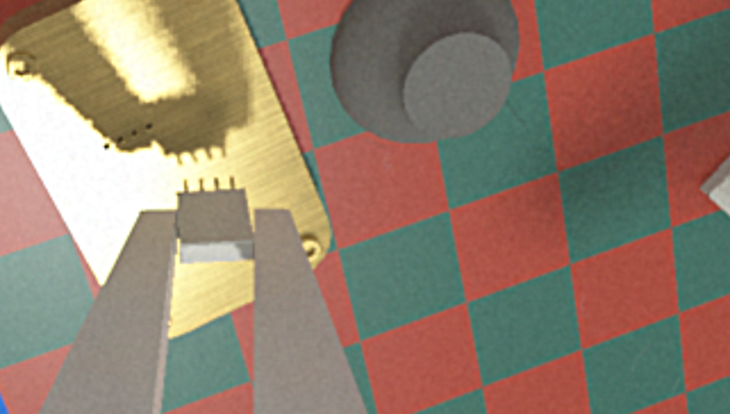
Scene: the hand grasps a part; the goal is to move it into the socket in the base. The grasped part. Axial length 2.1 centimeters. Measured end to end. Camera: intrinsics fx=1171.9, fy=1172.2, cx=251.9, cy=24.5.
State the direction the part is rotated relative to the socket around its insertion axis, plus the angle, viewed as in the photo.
clockwise, 21°

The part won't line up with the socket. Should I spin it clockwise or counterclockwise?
Spin it 21° counterclockwise.

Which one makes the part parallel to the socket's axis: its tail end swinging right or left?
Right

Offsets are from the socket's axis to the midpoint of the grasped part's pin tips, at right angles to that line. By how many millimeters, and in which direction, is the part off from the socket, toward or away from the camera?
11.0 mm away from the camera

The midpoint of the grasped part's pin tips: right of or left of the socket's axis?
Right

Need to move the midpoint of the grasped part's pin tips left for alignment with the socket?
Yes

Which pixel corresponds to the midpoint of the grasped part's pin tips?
(208, 179)

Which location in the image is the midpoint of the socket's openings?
(127, 137)

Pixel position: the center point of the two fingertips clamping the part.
(215, 224)

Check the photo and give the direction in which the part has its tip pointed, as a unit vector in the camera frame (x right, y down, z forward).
[-0.09, -0.39, 0.92]

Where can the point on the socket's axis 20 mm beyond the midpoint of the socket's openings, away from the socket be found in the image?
(148, 199)

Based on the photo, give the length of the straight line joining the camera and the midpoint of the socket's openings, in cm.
19.3 cm

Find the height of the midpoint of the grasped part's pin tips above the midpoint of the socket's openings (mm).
3.5 mm

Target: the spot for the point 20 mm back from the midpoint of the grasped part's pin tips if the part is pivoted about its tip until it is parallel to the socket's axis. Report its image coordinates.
(236, 245)

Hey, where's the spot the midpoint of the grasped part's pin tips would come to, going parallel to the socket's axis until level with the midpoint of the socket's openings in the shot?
(204, 169)
